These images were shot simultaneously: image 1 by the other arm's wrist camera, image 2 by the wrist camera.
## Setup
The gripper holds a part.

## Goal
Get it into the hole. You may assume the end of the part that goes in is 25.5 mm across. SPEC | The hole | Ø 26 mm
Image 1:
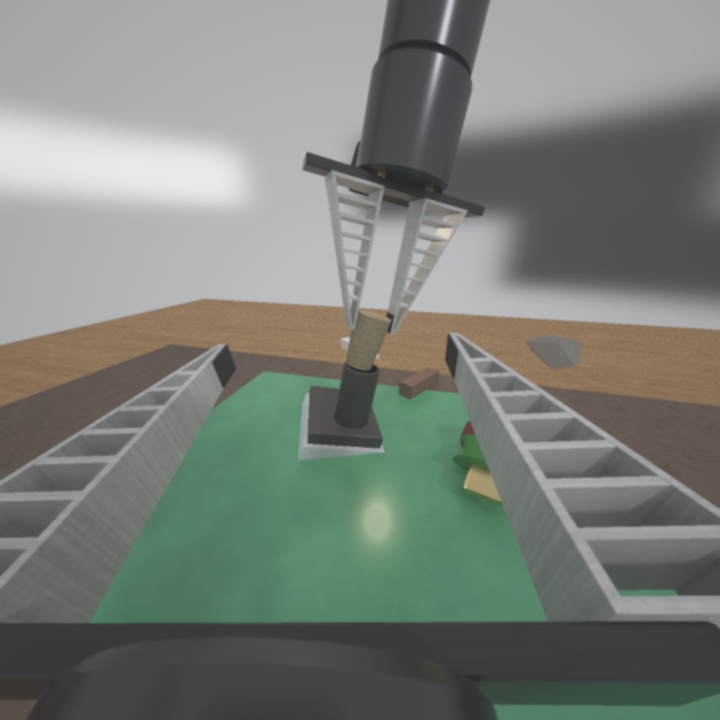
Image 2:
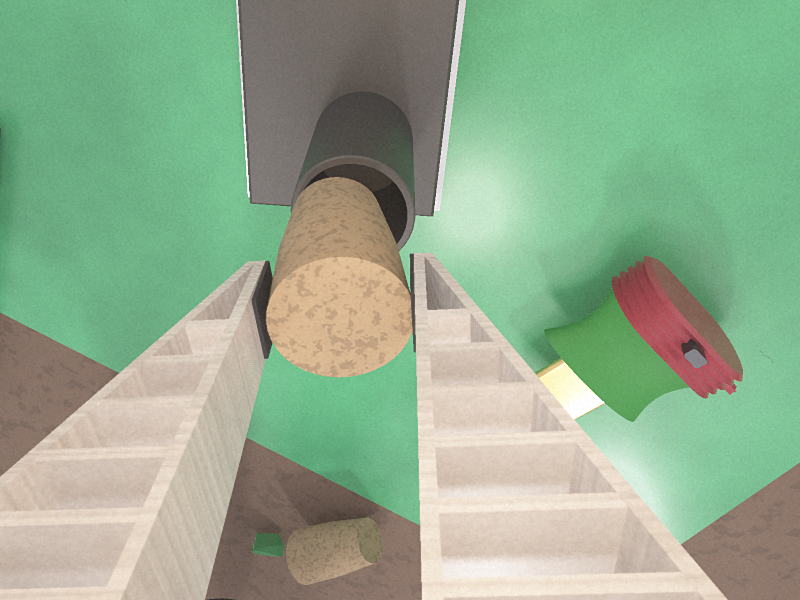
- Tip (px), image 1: (358, 364)
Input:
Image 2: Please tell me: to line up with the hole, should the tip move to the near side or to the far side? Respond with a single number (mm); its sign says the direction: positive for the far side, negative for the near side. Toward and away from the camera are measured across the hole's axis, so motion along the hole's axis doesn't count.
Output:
-0.7
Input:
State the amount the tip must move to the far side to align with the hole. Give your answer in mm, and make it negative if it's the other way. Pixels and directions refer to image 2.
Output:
-0.7
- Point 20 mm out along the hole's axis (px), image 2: (346, 258)
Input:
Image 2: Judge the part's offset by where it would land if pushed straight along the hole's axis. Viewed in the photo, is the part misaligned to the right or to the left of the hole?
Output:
Left
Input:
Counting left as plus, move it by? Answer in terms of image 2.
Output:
-3.6 mm
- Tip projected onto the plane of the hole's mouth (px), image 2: (337, 215)
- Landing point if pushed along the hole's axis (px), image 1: (357, 366)
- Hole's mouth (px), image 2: (353, 215)
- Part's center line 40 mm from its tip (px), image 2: (341, 317)
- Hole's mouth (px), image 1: (362, 366)
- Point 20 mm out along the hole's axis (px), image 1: (367, 343)
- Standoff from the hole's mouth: 1.4 mm
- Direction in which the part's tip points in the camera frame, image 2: [-0.09, -0.56, 0.82]
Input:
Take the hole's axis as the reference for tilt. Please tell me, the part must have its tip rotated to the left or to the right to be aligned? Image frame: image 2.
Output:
To the right.
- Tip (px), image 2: (337, 218)
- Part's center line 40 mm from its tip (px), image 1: (373, 316)
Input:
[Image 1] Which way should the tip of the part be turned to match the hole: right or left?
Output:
Right
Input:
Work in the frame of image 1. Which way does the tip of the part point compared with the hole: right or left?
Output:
Left
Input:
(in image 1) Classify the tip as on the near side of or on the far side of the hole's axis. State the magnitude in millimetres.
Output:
Near side, 1.1 mm
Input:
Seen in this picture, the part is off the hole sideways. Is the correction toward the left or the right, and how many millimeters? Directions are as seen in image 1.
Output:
Toward the right, 3.5 mm
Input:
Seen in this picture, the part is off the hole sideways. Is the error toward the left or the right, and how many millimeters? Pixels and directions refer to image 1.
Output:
Toward the left, 3.5 mm
